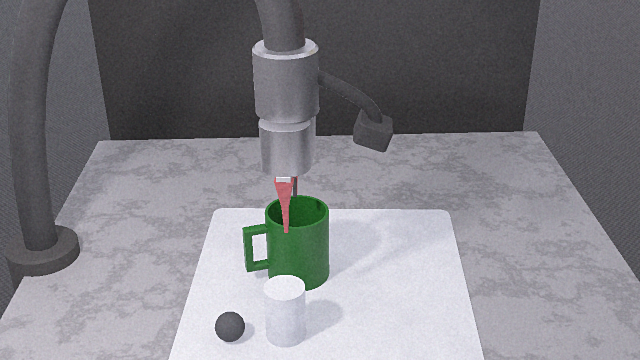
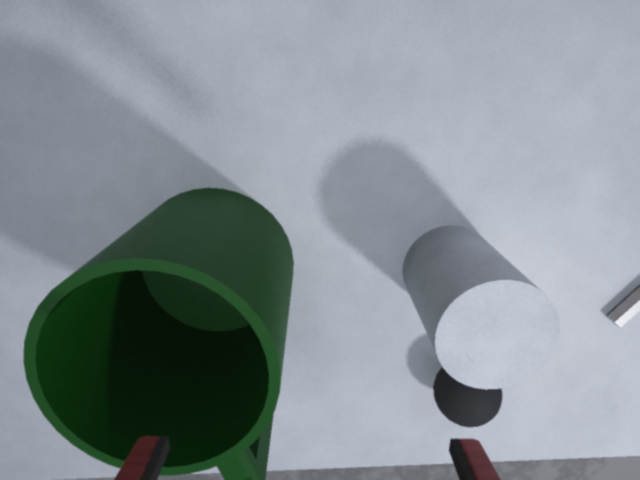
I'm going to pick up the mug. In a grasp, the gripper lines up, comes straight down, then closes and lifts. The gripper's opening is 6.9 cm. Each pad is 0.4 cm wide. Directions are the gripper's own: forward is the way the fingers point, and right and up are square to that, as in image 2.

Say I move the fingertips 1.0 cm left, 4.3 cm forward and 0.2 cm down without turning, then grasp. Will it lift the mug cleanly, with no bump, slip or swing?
Yes
